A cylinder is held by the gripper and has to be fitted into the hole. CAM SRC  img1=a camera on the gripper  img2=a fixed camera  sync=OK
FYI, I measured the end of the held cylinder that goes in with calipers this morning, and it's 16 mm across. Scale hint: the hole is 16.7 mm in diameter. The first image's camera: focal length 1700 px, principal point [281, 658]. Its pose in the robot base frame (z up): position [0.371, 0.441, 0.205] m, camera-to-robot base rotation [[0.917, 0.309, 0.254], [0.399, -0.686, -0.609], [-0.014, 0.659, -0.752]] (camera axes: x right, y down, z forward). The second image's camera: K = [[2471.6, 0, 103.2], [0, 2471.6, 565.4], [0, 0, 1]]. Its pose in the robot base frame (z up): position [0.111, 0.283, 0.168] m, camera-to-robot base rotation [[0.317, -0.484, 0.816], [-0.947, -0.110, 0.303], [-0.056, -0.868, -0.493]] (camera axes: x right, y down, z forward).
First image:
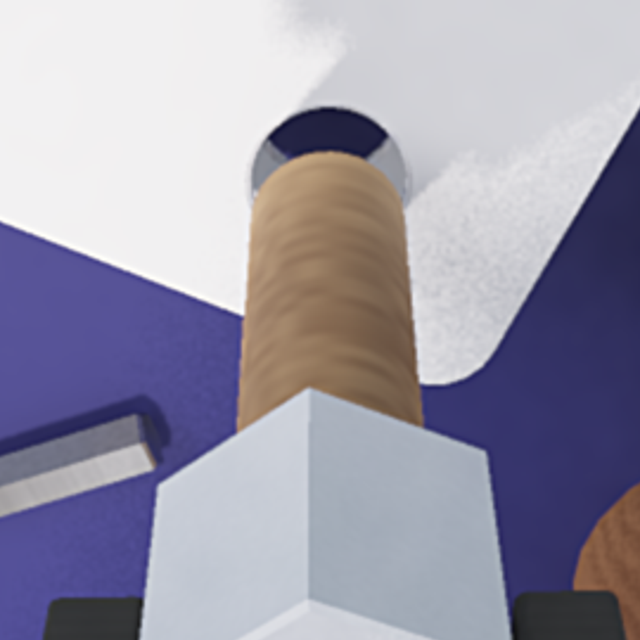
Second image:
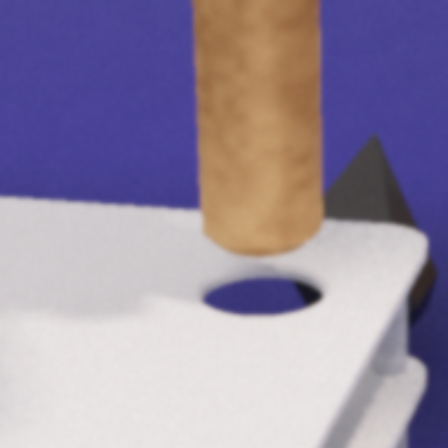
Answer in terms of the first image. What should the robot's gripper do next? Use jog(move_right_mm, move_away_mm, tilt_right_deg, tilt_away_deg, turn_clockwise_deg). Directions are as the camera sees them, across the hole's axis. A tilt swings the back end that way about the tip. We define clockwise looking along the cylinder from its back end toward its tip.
jog(0.2, -0.1, 0, 0, 0)
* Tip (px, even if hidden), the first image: [327, 216]
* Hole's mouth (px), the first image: [328, 184]
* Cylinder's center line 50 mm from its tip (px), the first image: [330, 502]
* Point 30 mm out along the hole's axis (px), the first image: [330, 329]
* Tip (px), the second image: [262, 240]
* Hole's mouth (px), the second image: [262, 290]
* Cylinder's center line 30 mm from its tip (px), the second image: [256, 18]
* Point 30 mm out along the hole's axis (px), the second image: [257, 73]
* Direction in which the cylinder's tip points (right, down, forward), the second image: [0.06, 0.87, 0.49]
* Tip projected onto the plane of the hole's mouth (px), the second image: [263, 290]
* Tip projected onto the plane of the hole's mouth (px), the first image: [326, 185]
